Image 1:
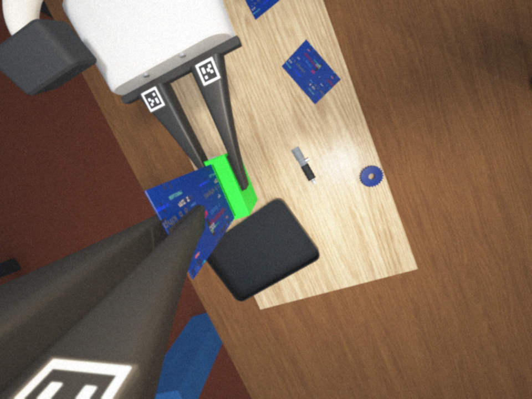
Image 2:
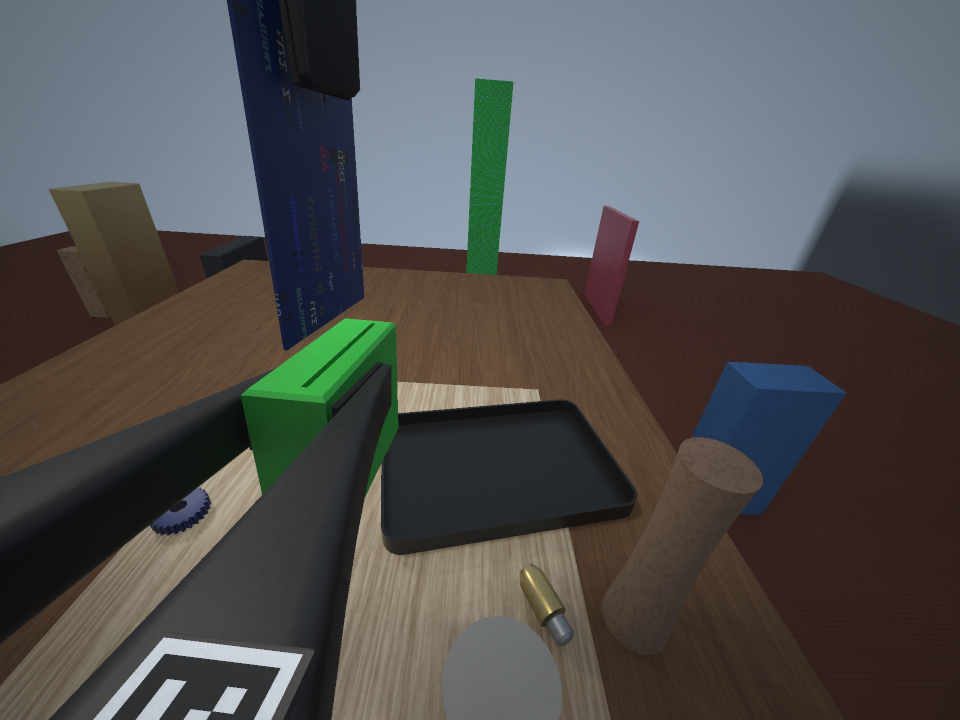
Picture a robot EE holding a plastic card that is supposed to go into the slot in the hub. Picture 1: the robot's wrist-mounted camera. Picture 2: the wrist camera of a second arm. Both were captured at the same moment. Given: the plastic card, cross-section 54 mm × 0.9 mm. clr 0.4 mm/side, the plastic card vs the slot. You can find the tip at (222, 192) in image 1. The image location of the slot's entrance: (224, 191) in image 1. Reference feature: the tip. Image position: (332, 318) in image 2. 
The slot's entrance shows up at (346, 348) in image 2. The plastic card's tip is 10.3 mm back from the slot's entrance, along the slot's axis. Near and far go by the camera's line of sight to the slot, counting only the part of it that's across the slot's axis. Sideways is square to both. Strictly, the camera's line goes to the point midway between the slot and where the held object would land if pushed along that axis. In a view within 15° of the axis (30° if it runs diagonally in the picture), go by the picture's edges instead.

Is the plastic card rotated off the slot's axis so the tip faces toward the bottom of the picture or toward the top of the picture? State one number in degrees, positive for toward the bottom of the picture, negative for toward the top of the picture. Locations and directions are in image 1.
0
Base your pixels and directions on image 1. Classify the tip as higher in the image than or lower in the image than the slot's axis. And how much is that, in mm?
Higher, 2.2 mm
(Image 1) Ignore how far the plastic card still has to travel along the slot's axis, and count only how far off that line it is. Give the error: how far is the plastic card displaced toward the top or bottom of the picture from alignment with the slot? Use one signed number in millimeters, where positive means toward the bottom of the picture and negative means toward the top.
-2.2 mm
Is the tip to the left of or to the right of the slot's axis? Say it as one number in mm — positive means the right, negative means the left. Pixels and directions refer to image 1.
+2.4
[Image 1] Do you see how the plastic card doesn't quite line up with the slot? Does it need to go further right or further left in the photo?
It needs to go further left.
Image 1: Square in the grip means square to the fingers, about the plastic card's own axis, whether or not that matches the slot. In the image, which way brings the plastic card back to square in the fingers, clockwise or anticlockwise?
clockwise
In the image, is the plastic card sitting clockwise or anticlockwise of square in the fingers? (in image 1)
anticlockwise
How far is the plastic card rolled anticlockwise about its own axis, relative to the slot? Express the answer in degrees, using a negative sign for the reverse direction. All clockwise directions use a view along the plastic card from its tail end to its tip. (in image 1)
0
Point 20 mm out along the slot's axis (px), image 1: (216, 197)
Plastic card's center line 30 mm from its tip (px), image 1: (210, 202)
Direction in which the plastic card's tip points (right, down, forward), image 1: [0.12, -0.31, 0.94]
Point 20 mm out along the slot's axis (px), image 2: (341, 288)
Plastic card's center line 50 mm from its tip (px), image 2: (314, 135)
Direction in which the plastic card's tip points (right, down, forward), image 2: [-0.06, 0.91, 0.40]
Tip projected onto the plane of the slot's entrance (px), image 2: (335, 349)
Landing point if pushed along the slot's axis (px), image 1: (226, 188)
